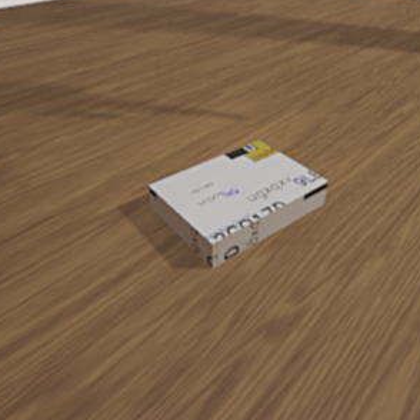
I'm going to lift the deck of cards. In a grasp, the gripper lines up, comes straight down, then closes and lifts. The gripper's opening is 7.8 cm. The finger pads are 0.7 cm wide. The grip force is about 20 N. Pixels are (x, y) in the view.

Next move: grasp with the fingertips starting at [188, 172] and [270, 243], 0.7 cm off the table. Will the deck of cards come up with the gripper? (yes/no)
yes
